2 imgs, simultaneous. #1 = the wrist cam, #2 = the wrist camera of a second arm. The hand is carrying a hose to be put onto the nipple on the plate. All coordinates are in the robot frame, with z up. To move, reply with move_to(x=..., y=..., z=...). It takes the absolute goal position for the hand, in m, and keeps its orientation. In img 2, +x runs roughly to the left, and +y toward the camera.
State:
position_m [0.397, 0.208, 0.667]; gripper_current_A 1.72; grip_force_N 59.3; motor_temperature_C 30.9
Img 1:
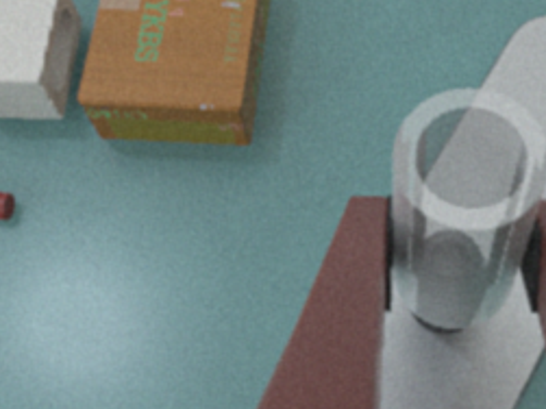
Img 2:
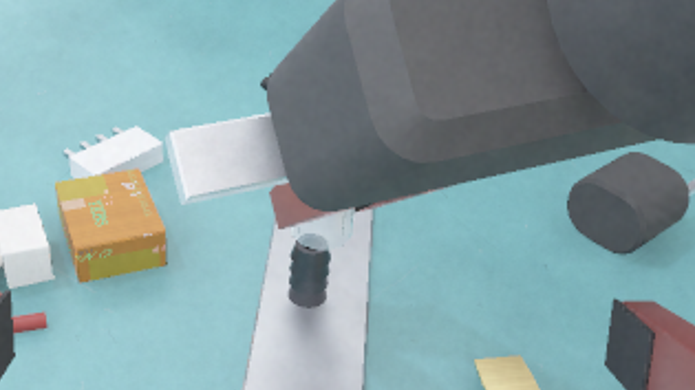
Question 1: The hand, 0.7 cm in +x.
move_to(x=0.404, y=0.208, z=0.667)
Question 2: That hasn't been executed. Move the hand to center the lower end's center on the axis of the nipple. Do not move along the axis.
move_to(x=0.400, y=0.203, z=0.667)
